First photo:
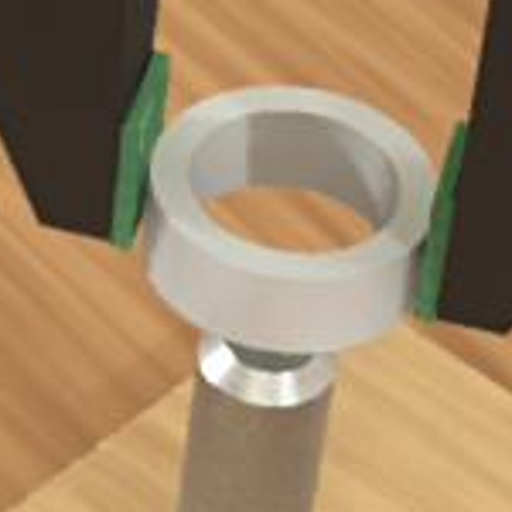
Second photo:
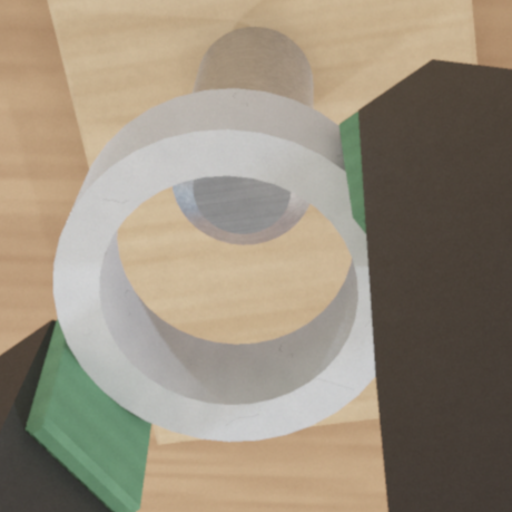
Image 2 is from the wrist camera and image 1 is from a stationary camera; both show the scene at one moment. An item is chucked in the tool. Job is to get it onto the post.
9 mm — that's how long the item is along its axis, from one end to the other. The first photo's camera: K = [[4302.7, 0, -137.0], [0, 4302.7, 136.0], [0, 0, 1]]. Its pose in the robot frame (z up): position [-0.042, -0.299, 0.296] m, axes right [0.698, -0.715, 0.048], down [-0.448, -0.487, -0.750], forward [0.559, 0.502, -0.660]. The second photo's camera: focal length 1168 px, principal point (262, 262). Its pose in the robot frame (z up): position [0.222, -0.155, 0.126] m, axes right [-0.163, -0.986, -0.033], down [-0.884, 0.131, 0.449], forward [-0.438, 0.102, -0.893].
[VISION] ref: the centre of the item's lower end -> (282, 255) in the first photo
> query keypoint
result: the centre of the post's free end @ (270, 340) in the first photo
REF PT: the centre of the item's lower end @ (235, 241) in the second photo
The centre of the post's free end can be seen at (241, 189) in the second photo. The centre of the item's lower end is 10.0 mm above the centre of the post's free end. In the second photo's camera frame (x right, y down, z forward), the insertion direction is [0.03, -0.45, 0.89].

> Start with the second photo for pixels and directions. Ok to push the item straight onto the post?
Yes. It's lined up and straight, so slide it straight on.

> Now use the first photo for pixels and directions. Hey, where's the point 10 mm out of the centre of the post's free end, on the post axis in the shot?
(283, 256)

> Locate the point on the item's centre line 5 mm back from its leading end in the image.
(289, 212)

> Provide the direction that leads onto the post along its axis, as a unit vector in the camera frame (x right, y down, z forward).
[-0.05, 0.75, 0.66]

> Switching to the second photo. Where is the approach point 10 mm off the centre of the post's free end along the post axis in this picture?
(235, 241)

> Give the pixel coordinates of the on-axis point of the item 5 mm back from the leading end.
(231, 271)

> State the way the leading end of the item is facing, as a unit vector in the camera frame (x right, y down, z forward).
[0.03, -0.45, 0.89]

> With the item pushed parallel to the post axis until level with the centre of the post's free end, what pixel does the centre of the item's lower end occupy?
(241, 189)

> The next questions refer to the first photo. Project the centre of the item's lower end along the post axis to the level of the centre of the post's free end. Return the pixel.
(270, 339)
